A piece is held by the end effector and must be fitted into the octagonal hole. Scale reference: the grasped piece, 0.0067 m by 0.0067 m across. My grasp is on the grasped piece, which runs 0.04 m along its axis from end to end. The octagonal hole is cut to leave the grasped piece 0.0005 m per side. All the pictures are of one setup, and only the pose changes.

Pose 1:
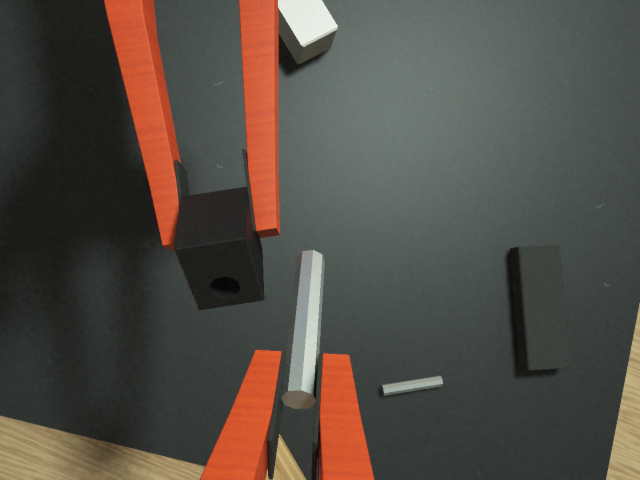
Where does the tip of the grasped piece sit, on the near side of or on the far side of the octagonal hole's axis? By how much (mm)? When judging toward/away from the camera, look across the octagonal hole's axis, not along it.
Near side, 10.0 mm
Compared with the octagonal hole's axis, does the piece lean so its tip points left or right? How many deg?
Right, 9 deg
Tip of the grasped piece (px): (310, 259)
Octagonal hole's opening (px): (224, 287)

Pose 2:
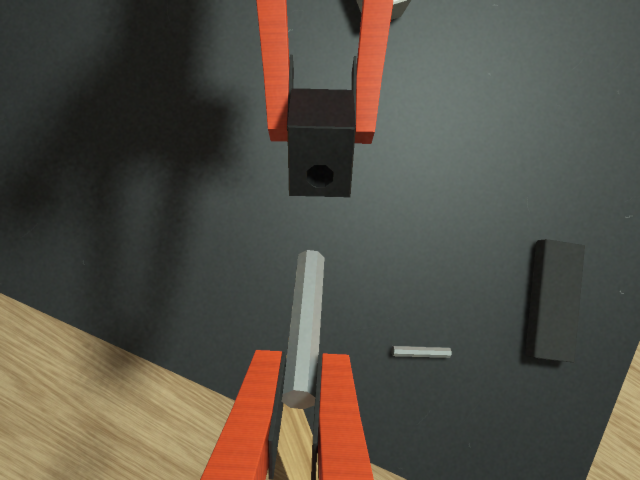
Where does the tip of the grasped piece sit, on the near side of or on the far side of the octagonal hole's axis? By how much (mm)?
Far side, 5.8 mm
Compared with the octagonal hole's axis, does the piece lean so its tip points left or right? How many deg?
Right, 2 deg
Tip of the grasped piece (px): (310, 259)
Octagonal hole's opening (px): (319, 176)

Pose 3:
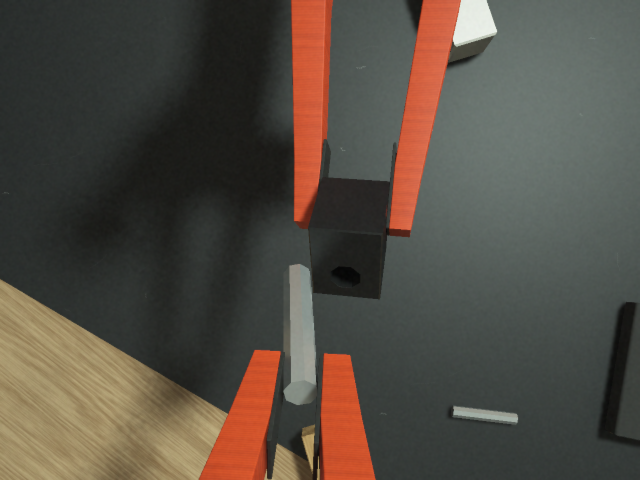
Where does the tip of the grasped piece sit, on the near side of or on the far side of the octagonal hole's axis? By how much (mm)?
Far side, 2.1 mm
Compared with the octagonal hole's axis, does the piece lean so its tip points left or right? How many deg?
Left, 11 deg
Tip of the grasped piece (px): (297, 275)
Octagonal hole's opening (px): (345, 277)
